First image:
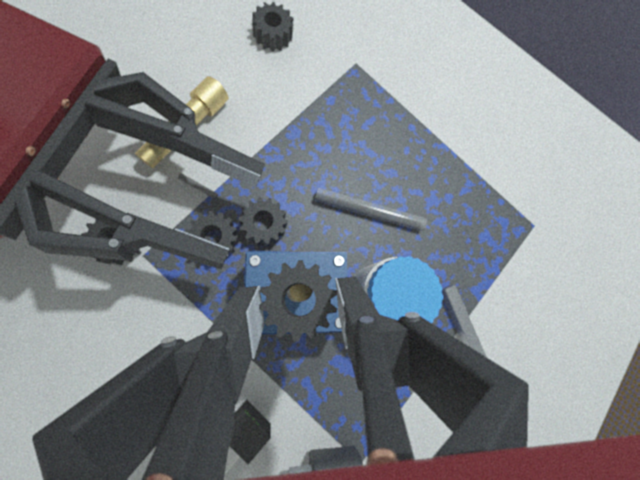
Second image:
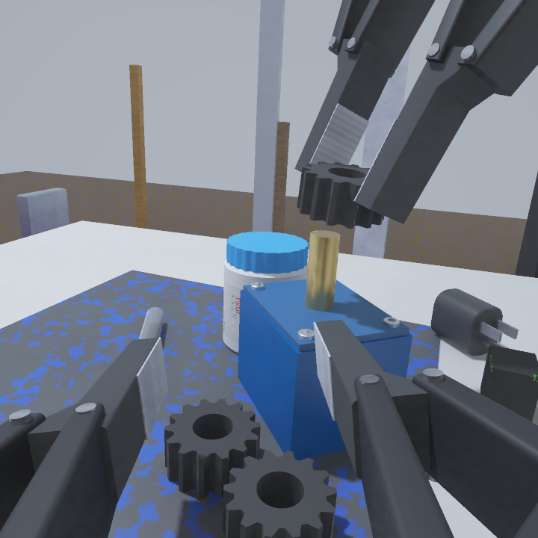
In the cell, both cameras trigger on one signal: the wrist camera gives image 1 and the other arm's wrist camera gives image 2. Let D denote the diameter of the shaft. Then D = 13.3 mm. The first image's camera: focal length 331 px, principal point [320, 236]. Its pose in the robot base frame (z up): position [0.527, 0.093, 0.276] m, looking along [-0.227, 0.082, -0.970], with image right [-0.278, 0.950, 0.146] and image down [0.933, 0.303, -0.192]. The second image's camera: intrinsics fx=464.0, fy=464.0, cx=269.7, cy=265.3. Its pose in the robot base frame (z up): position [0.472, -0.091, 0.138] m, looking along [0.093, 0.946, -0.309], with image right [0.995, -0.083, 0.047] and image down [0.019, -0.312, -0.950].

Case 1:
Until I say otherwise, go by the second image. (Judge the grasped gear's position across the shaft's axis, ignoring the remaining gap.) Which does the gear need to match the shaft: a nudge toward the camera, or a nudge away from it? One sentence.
It needs a nudge toward the camera.
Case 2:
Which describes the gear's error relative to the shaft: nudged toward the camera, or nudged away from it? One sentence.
It's nudged away from the camera.
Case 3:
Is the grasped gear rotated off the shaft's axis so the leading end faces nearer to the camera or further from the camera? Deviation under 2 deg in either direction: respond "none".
Further
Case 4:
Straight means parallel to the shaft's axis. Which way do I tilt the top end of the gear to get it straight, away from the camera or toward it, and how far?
Away from the camera, 7 degrees
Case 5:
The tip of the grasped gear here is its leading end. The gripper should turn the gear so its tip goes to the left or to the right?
So the tip goes to the right.
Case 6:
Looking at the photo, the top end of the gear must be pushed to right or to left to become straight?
left
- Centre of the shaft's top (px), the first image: [301, 289]
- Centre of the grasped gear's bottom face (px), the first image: [300, 299]
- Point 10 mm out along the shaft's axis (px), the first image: [303, 288]
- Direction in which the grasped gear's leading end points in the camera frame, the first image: [-0.01, 0.18, 0.98]
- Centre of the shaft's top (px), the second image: [325, 233]
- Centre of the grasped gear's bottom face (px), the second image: [339, 212]
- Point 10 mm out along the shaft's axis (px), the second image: [327, 211]
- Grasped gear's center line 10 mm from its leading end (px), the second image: [343, 190]
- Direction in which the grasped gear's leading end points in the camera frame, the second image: [-0.11, 0.90, 0.43]
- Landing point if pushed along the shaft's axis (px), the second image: [337, 234]
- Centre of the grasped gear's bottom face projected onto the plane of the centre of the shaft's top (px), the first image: [298, 299]
